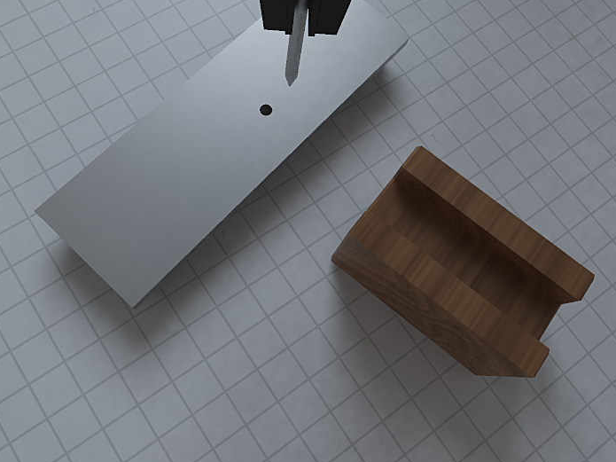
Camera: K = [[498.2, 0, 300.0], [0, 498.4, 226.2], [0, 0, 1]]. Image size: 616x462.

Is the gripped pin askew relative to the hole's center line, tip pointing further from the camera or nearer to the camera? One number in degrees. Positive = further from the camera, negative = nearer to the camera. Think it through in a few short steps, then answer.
If it were straight, the gripped pin would be seen about 32° from end-on
It's seen about 34° from end-on
Its upper end leans 34 - 32 = 2° further from the camera, so its tip points nearer to the camera
Answer: -2

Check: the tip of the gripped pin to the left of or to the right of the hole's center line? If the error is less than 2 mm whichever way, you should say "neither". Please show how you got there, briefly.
Tip at (289, 85), hole at (266, 110)
Gap along the axis ≈ 22.2 mm
Pushed straight in, it lands at (284, 126)
Its miss has a component of 19.9 px to the right
Scale that way ≈ 3.38 px/mm
Offset = 19.9 / 3.38 = 5.9 mm
Answer: Right

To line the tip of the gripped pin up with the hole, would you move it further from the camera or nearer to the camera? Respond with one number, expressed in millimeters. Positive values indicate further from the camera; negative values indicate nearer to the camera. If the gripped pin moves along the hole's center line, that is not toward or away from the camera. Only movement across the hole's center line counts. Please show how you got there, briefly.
Tip at (289, 85), hole at (266, 110)
Gap along the axis ≈ 22.2 mm
Pushed straight in, it lands at (284, 126)
Its miss has a component of 14.5 px nearer to the camera
Scale that way ≈ 3.05 px/mm
Offset = 14.5 / 3.05 = 4.8 mm
Answer: 4.8

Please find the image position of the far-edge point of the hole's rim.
(266, 104)

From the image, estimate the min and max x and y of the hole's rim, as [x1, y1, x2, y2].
[259, 104, 272, 115]

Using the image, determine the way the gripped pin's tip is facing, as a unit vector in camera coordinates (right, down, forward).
[-0.10, 0.30, 0.95]

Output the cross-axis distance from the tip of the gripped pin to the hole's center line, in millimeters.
7.6 mm
